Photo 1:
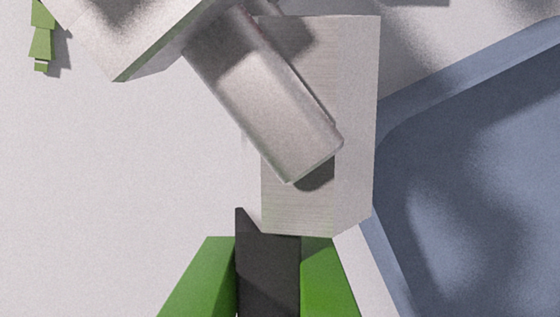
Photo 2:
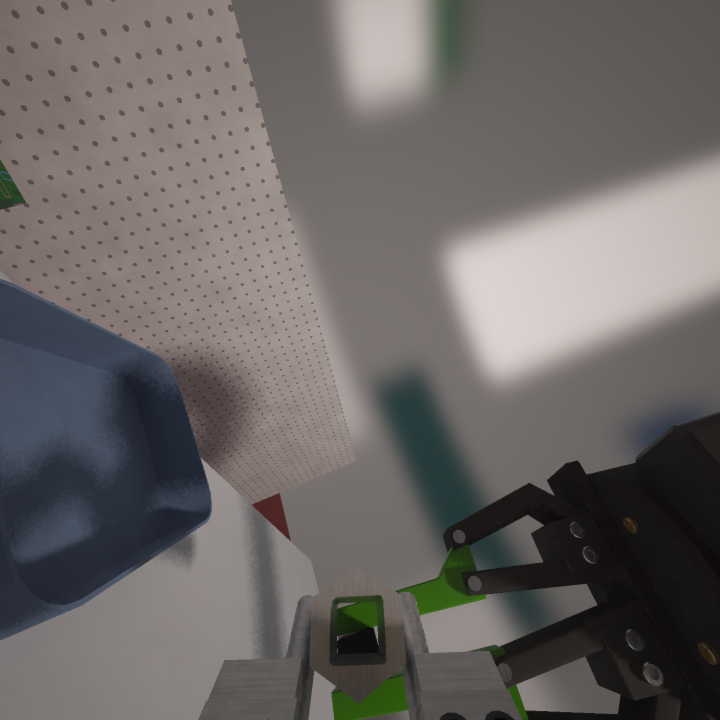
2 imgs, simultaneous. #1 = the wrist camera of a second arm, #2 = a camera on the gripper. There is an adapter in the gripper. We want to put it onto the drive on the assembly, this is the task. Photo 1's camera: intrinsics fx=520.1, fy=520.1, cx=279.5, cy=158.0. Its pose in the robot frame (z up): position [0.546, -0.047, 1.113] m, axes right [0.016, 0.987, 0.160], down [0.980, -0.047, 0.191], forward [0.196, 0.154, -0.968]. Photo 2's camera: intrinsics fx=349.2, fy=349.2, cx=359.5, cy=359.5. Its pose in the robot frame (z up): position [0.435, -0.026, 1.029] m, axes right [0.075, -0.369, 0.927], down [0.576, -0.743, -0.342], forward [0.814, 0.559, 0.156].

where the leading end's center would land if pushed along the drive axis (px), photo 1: (305, 219)
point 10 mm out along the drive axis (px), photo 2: (360, 660)
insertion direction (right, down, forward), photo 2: [-0.01, 0.60, 0.80]
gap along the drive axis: 1.3 mm
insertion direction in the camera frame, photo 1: [0.00, 0.96, 0.28]
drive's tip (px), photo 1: (266, 217)
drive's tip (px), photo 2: (360, 658)
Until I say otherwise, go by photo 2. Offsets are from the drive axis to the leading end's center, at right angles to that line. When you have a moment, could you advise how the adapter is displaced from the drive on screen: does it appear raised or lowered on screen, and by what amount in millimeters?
Raised, 7.7 mm
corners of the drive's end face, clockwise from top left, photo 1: (234, 207), (294, 205), (302, 229), (234, 232)
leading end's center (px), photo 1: (305, 213)
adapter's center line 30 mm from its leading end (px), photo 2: (357, 628)
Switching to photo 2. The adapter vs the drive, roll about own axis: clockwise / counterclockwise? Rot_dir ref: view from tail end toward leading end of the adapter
clockwise
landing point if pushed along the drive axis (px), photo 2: (357, 627)
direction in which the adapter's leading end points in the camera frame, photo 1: [0.01, 0.96, 0.28]
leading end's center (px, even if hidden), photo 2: (357, 627)
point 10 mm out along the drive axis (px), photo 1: (266, 170)
